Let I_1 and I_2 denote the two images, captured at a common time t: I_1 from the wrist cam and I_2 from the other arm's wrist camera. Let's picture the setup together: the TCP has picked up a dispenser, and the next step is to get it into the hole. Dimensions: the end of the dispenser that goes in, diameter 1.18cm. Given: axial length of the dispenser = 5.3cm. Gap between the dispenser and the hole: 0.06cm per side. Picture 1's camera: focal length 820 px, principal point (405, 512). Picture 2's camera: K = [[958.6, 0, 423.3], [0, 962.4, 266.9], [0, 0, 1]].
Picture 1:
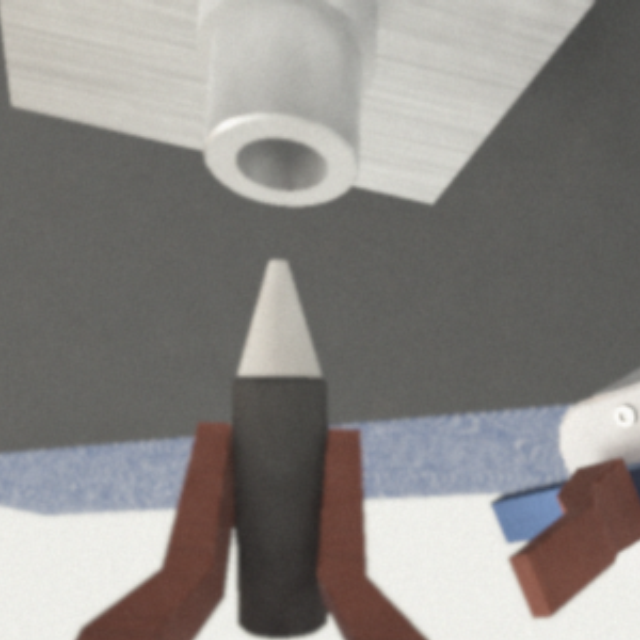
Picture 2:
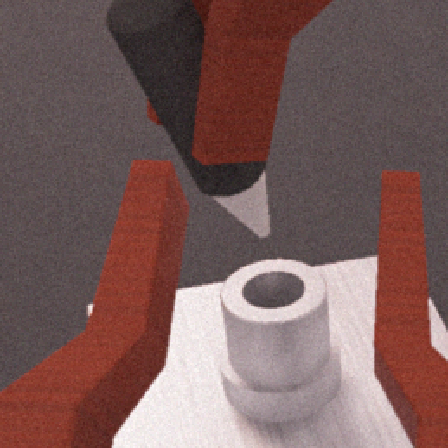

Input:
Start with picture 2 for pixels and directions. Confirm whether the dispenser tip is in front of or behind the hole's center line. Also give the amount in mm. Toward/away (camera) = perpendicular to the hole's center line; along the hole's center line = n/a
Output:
0.3 mm in front
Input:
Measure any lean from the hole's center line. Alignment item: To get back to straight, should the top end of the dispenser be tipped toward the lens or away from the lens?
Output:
The top end should be tipped 10° away from the lens.
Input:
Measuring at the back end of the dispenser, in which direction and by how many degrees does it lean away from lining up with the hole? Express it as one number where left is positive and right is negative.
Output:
+16°
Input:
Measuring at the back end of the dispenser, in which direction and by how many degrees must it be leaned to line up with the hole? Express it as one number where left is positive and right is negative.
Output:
-16°
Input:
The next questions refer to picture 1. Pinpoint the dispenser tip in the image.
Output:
(278, 261)
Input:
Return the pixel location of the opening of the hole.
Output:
(282, 166)
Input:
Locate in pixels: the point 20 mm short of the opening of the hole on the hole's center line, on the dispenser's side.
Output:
(275, 299)
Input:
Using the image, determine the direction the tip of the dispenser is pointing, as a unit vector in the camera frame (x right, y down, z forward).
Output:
[0.01, -0.99, -0.16]
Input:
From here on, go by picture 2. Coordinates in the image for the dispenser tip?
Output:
(264, 232)
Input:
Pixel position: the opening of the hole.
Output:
(273, 289)
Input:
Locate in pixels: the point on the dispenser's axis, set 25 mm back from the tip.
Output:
(213, 136)
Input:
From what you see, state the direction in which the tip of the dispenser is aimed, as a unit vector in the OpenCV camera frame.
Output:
[0.23, 0.65, 0.72]
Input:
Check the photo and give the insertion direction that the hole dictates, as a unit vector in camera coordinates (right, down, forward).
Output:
[-0.01, 0.81, 0.58]
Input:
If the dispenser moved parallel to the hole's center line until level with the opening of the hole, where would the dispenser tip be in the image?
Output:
(270, 290)
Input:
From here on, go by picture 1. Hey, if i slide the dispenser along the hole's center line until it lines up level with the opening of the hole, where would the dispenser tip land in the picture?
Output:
(282, 169)
